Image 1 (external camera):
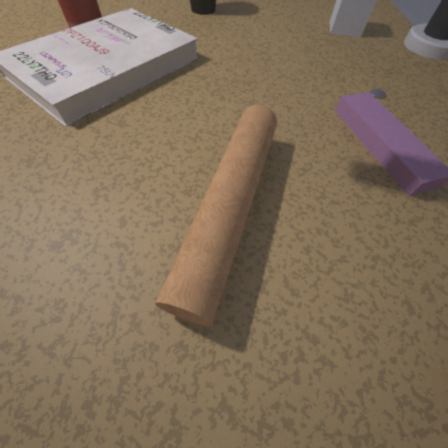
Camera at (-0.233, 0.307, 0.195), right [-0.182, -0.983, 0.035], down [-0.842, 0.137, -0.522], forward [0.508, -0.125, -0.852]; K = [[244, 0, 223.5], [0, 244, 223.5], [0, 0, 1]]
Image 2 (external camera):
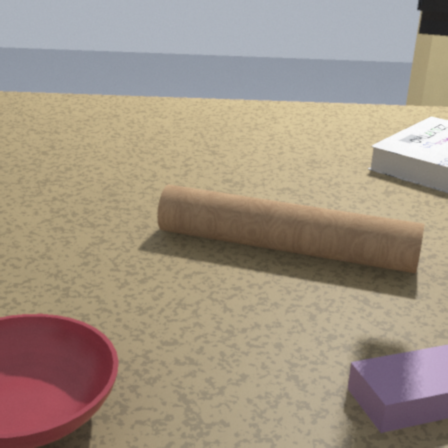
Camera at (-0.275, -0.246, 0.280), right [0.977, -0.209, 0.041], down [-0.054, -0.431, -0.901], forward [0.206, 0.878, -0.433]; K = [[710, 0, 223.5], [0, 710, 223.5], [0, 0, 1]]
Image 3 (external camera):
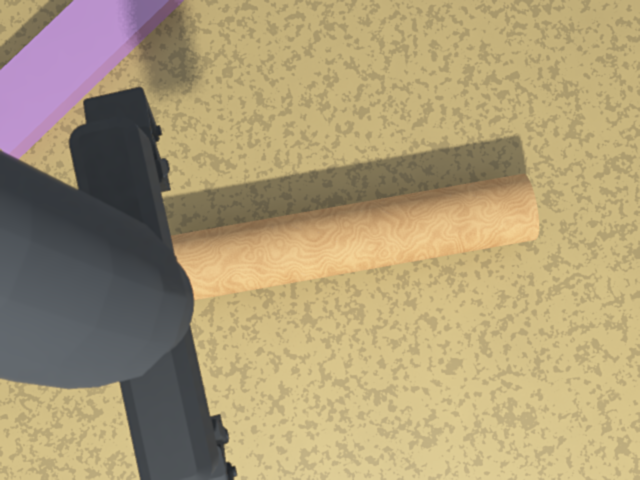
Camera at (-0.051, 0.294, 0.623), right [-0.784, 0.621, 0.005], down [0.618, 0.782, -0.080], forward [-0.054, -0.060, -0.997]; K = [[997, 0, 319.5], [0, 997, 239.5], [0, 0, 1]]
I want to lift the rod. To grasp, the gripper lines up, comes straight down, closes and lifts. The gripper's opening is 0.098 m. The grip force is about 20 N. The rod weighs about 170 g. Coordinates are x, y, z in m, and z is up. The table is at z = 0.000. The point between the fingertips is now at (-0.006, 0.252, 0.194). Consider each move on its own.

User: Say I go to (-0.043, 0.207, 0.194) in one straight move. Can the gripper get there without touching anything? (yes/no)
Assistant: yes

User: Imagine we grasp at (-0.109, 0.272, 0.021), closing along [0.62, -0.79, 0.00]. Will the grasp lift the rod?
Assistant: No.

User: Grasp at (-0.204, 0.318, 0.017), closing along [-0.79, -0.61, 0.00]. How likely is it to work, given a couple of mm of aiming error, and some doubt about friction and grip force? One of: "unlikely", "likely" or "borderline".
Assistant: unlikely

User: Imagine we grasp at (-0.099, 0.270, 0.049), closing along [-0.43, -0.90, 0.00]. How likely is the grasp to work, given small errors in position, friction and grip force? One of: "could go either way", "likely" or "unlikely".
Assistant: unlikely

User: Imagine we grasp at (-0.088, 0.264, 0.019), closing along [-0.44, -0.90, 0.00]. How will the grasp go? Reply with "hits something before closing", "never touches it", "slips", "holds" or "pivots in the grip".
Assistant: holds

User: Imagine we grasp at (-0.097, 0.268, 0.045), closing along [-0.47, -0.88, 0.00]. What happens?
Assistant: The fingers miss it, and close on air.

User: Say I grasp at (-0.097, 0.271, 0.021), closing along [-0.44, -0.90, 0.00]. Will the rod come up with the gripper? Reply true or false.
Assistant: true

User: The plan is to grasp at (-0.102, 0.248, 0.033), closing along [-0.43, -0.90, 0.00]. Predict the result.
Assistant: It slips out of the fingers as they lift.

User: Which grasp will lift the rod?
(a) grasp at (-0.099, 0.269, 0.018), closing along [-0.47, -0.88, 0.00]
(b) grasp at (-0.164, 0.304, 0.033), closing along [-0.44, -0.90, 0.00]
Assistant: (a)
